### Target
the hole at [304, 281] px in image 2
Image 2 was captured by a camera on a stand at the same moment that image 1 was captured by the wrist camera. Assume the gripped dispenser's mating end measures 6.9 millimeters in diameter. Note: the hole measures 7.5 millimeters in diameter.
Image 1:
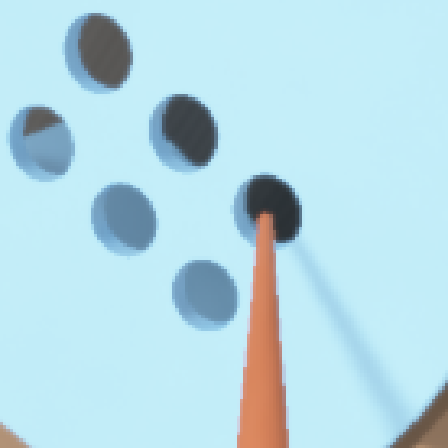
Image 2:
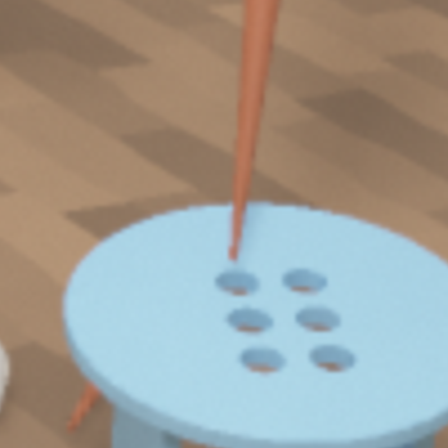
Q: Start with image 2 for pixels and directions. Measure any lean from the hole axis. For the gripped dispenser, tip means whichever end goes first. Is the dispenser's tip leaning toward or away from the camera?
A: It's leaning toward the camera.

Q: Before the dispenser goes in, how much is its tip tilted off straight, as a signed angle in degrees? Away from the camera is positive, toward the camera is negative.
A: -30°

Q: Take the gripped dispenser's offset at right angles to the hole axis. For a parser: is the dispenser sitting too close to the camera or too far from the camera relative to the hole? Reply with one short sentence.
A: It is too close to the camera.

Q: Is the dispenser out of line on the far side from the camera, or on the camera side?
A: On the camera side, 2.2 mm.

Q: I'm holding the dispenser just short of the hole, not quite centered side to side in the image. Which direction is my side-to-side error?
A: Leftward.

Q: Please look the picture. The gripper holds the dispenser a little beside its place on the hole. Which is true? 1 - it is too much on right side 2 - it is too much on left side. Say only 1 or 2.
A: 2

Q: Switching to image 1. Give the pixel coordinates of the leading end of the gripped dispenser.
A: (265, 219)

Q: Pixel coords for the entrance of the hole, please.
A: (205, 295)

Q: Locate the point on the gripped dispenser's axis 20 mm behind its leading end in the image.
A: (264, 356)

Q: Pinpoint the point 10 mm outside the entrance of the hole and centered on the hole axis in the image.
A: (168, 321)

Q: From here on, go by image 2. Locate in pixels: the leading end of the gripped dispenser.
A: (232, 260)

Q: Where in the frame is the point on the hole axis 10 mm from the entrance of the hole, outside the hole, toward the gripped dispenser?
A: (310, 229)

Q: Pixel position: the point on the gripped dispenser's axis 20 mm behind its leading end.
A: (247, 137)

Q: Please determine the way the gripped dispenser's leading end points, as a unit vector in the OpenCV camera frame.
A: [-0.12, 0.99, 0.12]

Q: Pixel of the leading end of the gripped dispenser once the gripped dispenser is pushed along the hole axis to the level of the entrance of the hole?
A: (231, 280)

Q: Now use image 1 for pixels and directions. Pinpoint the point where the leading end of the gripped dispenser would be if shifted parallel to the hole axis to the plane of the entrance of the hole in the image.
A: (278, 210)

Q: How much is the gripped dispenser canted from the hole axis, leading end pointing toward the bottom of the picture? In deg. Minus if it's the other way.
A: -23
